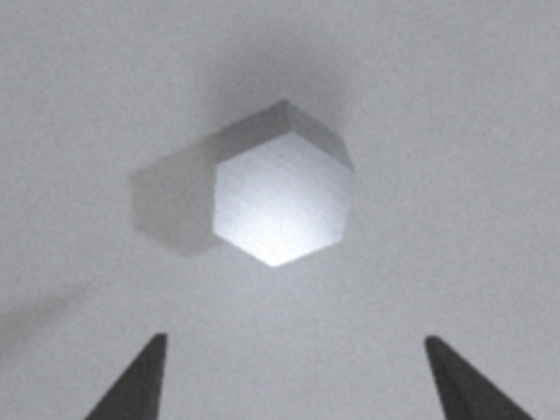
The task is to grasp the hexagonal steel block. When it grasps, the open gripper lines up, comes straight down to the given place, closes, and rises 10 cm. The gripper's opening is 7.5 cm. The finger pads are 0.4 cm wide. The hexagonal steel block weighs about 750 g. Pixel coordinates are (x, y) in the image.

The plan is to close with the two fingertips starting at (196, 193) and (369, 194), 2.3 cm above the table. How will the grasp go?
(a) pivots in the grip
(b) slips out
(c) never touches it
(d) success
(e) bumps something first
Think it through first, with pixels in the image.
Way in: clear.
The fingers overlap it by 1.2 cm from their tips.
Width at the pads: 5.6 cm
Once gripped, the pads press on it head-on.
Weight: about 750 g
Center of mass: (279, 184), 0.2 cm horizontally from the middle of where it's gripped
The pads can hold that.
Answer: d
